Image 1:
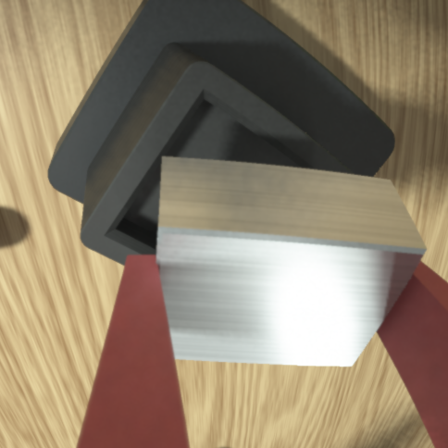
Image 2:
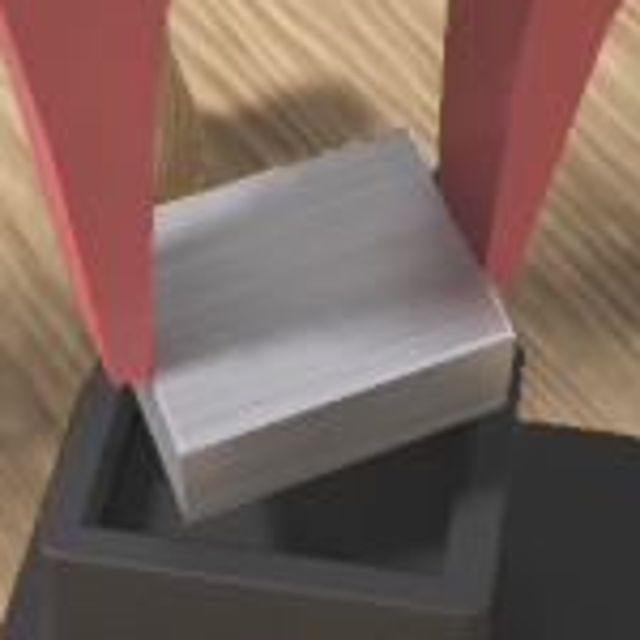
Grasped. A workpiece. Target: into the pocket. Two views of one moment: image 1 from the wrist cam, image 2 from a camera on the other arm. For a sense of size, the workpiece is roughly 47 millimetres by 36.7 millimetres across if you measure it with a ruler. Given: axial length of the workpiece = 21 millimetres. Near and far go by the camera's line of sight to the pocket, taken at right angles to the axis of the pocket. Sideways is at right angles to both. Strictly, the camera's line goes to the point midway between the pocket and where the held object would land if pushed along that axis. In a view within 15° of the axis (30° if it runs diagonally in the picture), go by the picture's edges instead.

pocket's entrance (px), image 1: [240, 218]
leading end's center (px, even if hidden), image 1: [265, 235]
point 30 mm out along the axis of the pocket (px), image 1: [277, 294]
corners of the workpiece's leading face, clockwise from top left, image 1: [165, 157], [385, 180], [334, 293], [157, 282]
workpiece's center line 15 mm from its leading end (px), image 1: [274, 287]
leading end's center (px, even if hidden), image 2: [301, 357]
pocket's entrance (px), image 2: [293, 438]
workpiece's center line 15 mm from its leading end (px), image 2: [301, 303]
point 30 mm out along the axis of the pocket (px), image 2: [300, 291]
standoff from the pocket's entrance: 13 mm
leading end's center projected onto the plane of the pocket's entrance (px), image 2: [298, 419]
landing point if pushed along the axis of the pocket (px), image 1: [249, 207]

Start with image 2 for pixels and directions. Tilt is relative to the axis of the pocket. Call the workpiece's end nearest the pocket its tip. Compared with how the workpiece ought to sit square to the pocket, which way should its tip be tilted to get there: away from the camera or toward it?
Toward it

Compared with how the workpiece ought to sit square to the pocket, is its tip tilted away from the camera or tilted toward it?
Away from the camera

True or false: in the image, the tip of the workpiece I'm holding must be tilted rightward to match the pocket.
False

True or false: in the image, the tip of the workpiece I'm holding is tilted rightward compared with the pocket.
True

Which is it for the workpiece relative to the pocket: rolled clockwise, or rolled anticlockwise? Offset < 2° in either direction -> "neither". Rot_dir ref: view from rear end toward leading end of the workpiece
anticlockwise

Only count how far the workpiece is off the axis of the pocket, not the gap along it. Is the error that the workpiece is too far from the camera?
Yes

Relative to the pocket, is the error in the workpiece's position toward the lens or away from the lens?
Away from the lens

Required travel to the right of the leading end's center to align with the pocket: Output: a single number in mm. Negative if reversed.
-1

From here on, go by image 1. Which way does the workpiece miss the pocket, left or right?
right
